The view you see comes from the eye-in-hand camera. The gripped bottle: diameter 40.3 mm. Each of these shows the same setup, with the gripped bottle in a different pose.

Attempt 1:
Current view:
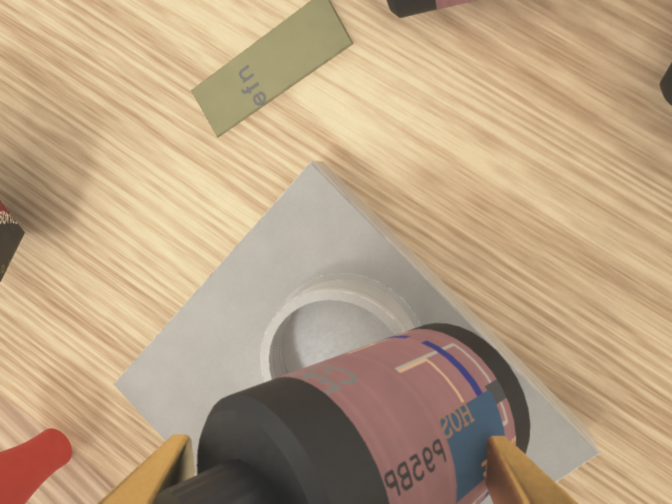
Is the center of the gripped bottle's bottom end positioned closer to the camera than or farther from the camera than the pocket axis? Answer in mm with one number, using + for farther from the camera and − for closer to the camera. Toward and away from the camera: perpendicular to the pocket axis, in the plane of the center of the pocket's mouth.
-10
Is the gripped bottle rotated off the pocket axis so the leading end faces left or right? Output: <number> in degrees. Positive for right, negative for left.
30
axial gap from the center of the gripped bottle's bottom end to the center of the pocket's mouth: 12 mm

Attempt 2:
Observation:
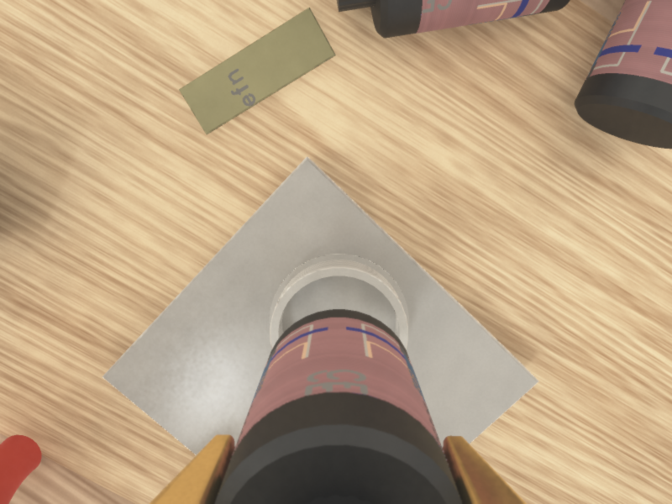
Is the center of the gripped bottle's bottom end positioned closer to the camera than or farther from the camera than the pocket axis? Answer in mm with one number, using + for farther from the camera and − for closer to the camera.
0
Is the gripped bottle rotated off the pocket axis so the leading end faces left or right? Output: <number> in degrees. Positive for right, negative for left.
0
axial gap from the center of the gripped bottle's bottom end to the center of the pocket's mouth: 33 mm

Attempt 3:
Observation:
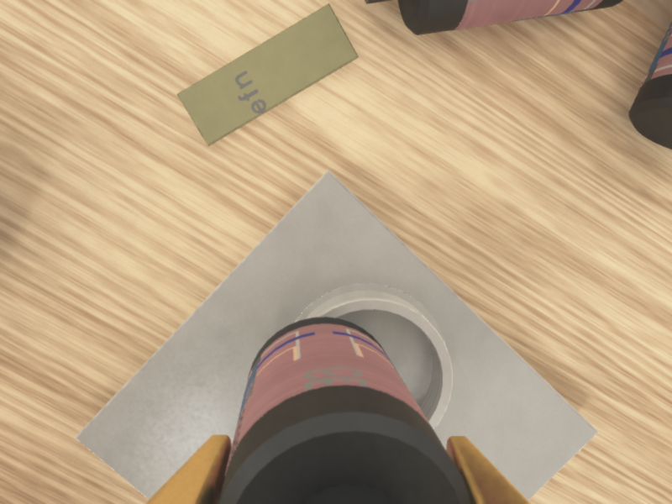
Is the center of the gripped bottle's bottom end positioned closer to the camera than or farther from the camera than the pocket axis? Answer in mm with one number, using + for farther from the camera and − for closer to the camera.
-2
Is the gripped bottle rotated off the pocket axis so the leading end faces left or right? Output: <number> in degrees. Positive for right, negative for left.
-3
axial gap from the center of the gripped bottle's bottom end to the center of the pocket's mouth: 3 mm

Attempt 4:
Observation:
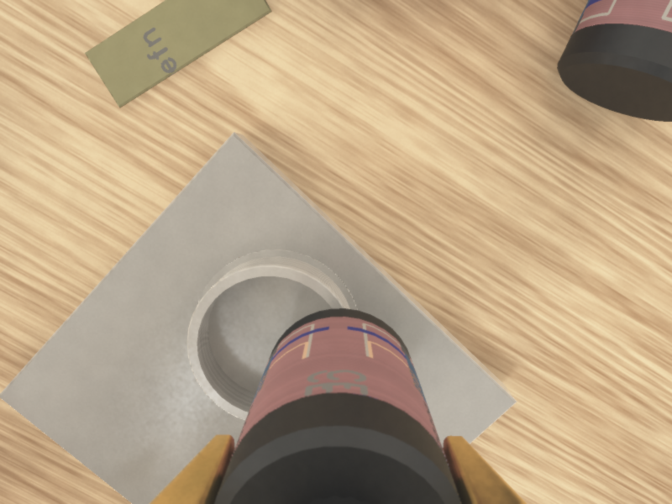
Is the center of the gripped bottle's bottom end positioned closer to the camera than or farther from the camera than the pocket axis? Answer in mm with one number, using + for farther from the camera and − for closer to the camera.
3
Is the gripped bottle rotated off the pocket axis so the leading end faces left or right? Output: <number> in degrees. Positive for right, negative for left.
0
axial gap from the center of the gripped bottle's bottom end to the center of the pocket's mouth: 5 mm

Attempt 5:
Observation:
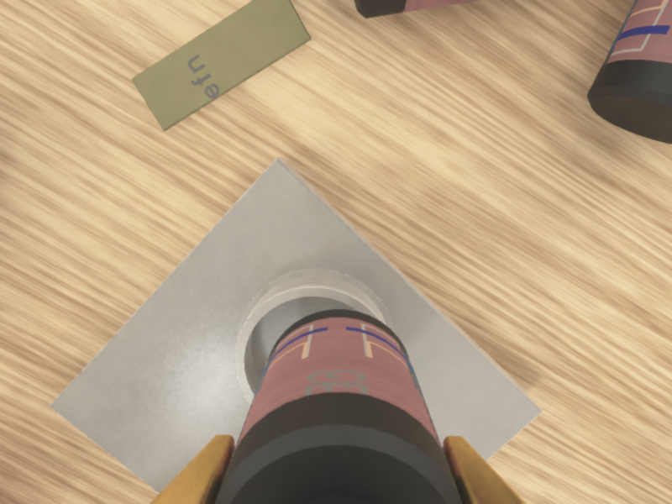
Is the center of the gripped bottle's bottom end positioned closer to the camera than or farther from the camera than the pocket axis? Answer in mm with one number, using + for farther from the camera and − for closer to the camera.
-2
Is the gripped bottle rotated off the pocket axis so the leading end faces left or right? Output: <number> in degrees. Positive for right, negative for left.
0
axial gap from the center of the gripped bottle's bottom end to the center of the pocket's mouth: 11 mm

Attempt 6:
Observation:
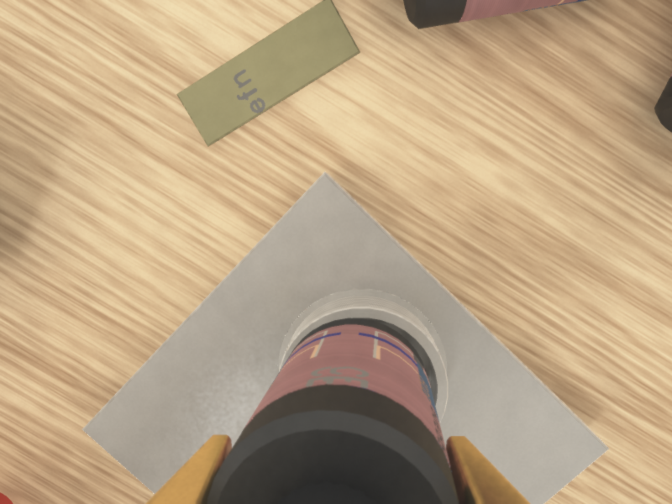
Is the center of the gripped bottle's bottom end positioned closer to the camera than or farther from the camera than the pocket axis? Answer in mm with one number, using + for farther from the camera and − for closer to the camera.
-1
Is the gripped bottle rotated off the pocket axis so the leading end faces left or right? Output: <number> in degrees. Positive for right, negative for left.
3
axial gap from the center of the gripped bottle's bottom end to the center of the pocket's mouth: 1 mm

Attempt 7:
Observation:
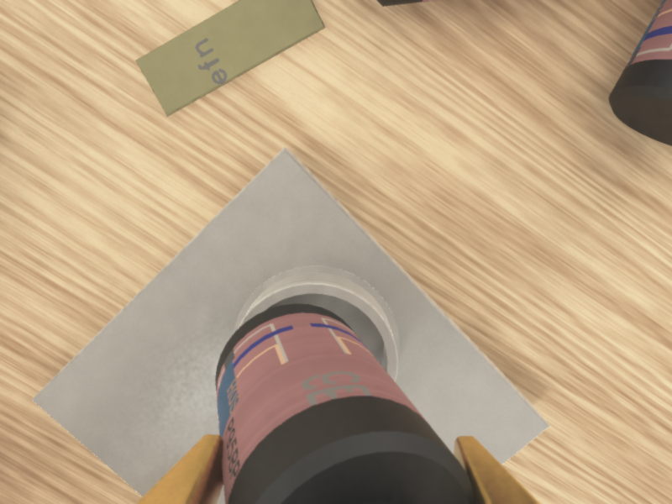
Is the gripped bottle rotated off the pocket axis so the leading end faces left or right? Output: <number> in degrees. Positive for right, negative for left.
-17
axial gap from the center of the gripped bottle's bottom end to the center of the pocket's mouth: 5 mm
